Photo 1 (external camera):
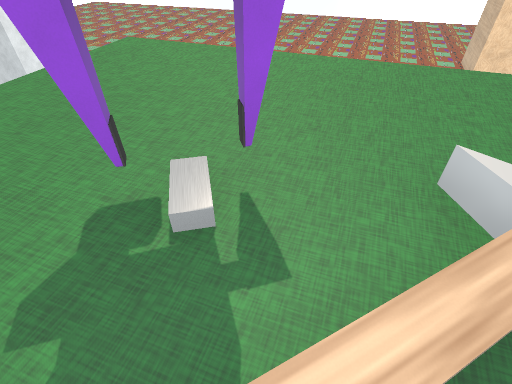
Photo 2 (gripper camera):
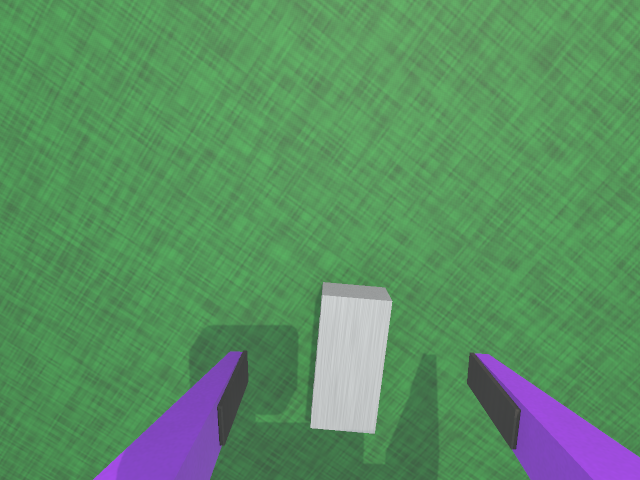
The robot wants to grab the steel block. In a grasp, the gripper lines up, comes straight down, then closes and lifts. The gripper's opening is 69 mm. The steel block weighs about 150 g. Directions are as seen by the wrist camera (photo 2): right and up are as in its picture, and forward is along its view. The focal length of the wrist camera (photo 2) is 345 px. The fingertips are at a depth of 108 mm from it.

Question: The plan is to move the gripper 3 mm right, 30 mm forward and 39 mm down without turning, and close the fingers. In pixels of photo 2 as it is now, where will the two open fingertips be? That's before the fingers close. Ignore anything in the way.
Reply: (270, 435) and (442, 437)

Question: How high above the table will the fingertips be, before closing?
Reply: 8 mm

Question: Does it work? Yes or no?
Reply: No

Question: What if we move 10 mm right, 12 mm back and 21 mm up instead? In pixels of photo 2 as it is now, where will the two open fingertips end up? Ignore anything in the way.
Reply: (275, 307) and (523, 309)

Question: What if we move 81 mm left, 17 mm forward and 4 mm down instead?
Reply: (38, 359) and (225, 360)
